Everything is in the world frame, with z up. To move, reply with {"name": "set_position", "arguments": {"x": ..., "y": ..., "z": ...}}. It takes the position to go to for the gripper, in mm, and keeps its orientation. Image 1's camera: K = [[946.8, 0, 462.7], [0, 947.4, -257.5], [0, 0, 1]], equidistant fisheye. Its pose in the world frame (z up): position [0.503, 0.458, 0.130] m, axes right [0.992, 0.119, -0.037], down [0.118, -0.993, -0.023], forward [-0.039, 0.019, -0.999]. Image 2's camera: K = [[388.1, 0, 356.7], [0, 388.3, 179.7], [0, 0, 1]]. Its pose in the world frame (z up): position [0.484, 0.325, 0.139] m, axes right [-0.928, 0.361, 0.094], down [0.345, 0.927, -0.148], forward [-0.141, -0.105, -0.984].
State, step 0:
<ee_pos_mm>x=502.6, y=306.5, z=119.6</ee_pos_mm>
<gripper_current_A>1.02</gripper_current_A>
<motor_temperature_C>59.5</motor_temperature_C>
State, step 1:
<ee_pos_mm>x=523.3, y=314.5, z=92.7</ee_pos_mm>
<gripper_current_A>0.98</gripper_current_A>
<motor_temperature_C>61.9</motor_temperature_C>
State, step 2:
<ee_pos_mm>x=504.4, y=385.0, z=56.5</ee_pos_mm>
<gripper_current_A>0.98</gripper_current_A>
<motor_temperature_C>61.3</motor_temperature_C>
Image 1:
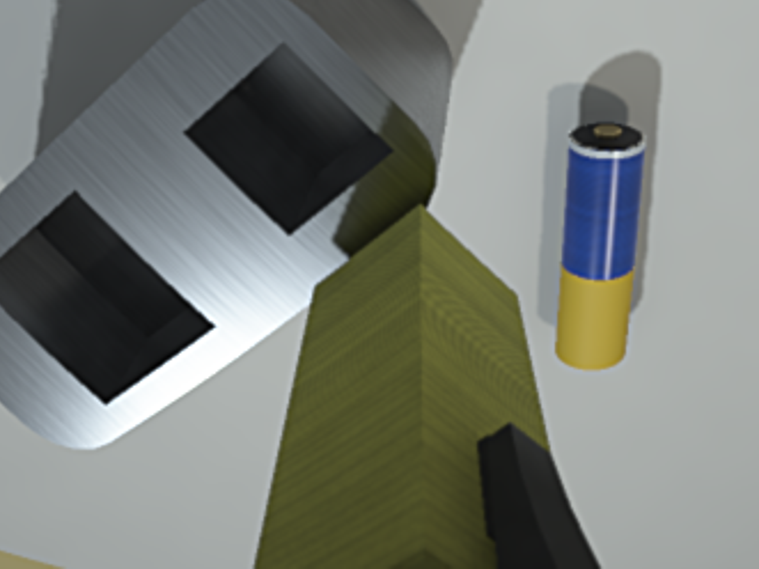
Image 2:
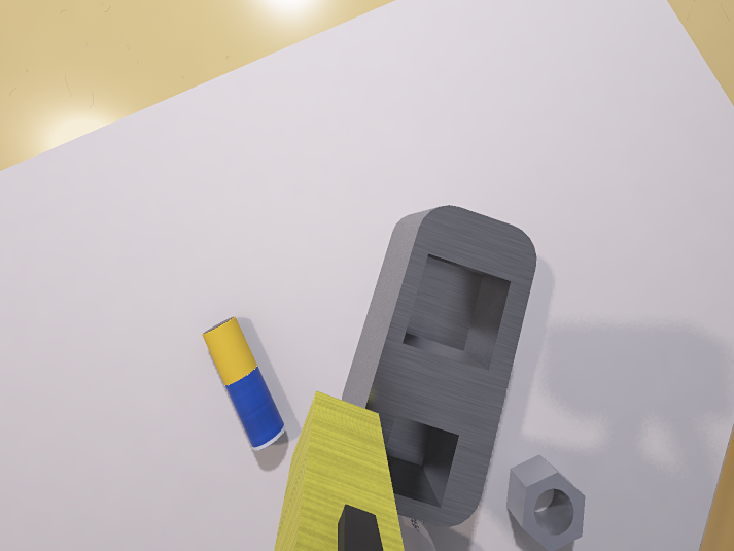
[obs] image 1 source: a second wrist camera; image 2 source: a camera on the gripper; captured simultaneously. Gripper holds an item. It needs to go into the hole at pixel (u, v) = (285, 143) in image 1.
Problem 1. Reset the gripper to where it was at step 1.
{"name": "set_position", "arguments": {"x": 523.3, "y": 314.5, "z": 92.7}}

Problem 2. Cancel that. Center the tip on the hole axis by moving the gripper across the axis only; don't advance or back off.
{"name": "set_position", "arguments": {"x": 483.6, "y": 404.4, "z": 56.5}}

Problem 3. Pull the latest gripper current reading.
0.98 A

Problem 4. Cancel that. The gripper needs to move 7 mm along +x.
{"name": "set_position", "arguments": {"x": 511.4, "y": 385.0, "z": 56.5}}
